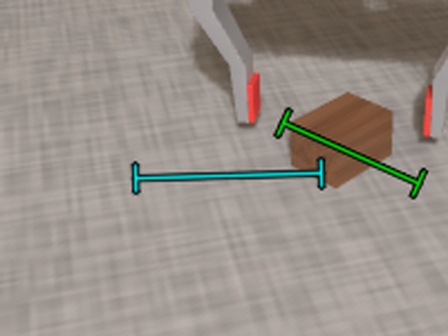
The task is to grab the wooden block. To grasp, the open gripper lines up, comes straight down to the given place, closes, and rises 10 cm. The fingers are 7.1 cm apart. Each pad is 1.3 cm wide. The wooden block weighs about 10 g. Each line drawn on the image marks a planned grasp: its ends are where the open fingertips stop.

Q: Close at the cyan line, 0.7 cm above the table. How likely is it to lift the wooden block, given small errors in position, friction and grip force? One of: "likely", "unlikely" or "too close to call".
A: unlikely
